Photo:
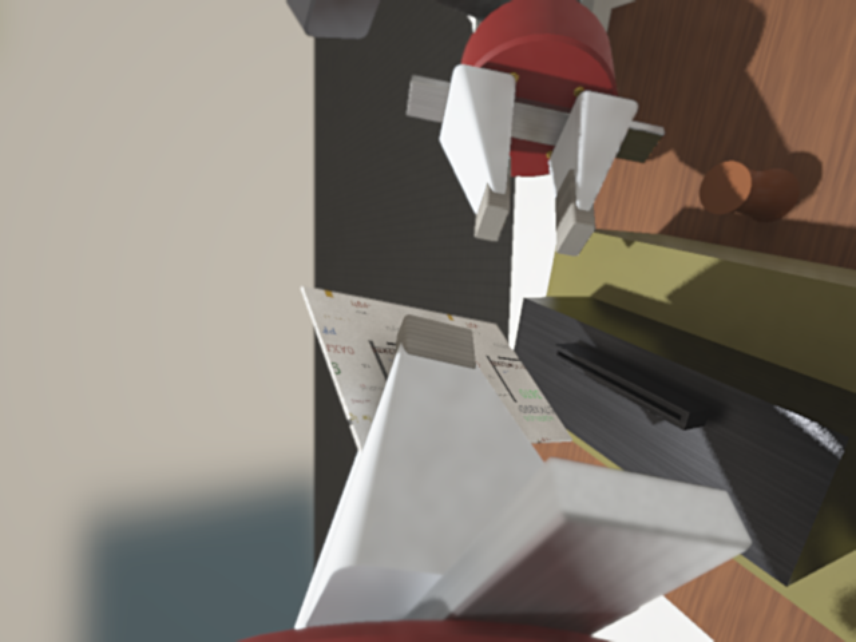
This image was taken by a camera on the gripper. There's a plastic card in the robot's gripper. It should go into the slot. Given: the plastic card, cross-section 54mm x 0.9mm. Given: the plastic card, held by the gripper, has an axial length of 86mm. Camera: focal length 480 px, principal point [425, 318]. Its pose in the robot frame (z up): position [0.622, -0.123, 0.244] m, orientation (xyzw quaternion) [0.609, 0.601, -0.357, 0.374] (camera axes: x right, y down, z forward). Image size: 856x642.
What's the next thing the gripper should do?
Swing the plastic card's rear end 6° toward the bottom of the picture and 16° to the far side, pivoting on its tip. Turn it 27° counterclockwise, as seen from its rear end. Shift the plastic card 4.6 mm toward the bottom of the picture and 18.4 mm to the near side. Then push it straight in.
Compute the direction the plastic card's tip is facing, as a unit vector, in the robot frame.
[0.16, -0.24, -0.96]
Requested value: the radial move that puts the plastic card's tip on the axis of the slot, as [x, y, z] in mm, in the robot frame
[0.9, 19.0, 0.0]
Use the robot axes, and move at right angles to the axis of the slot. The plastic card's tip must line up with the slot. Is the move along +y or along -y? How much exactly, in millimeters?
+y, 19.0 mm
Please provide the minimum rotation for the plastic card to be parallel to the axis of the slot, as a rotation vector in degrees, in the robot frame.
[14, 9, 0]
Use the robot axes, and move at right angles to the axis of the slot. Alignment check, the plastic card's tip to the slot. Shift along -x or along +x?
+x
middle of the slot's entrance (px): [610, 381]
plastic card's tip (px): [530, 377]
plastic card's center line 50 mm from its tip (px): [431, 368]
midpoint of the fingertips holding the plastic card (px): [425, 353]
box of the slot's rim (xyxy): [558, 351, 677, 419]
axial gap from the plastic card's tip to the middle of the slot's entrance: 20.2 mm
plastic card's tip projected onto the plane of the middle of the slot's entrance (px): [570, 373]
